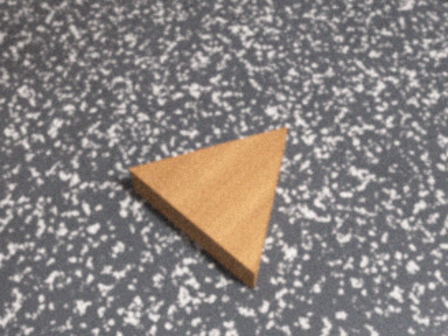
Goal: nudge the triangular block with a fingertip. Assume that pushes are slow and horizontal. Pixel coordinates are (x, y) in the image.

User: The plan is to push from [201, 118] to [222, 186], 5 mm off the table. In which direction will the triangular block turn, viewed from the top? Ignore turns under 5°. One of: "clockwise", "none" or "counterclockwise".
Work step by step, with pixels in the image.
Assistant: In the image, it goes mostly down.
The center of mass is at [223, 196].
The push's line passes through the center of mass.
Pushing down, through the center of mass, slides it with almost no turn.
Answer: none
